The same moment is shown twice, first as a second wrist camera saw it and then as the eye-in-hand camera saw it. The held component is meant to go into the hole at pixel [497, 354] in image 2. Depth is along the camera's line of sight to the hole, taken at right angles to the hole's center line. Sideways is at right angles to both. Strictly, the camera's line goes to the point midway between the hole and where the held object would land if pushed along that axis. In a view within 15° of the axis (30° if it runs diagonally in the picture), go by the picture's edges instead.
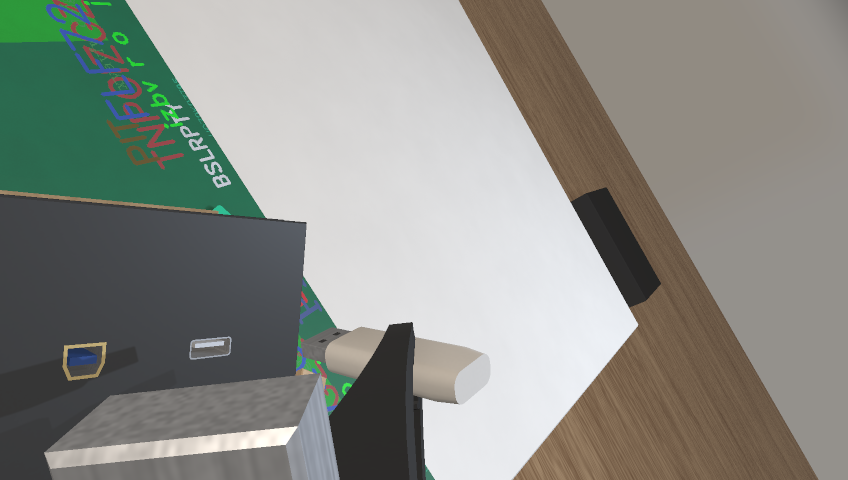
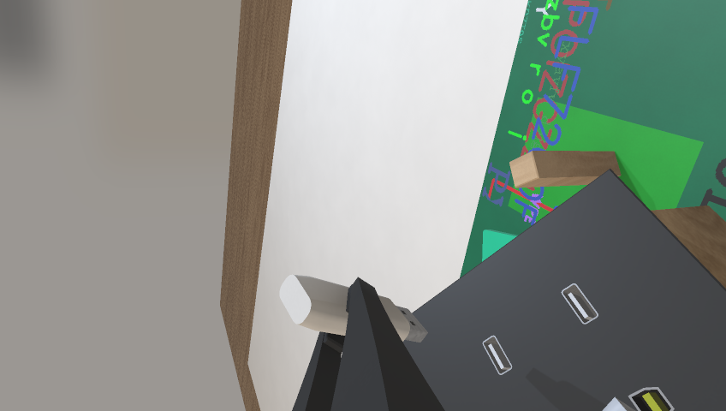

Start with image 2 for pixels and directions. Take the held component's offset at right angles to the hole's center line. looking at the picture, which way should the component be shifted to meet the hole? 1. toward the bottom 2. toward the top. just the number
1
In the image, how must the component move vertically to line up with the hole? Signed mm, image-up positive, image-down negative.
-5 mm
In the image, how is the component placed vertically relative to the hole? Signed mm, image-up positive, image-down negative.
+5 mm
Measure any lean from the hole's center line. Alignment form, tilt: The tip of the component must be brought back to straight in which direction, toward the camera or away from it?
The tip must be brought back 2° away from the camera.
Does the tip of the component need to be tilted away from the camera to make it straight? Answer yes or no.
yes
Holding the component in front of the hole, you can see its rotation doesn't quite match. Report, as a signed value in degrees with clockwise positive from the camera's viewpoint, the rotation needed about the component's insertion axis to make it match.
+17 degrees
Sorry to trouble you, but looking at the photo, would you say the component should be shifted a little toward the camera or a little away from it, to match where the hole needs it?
toward
